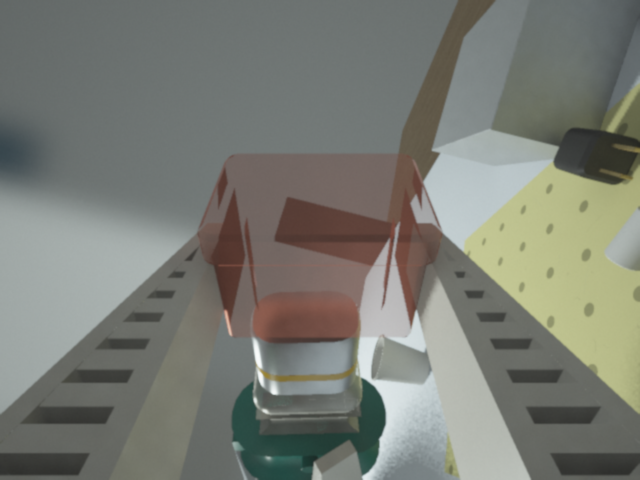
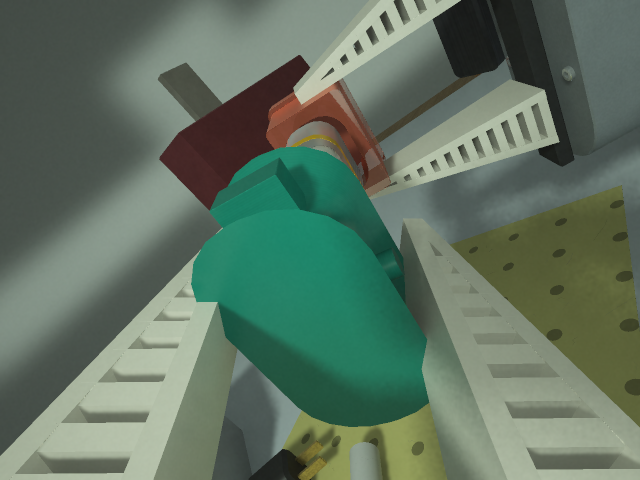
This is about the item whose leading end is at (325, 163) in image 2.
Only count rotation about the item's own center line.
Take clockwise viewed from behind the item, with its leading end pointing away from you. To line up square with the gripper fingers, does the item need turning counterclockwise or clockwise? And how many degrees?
29 deg clockwise
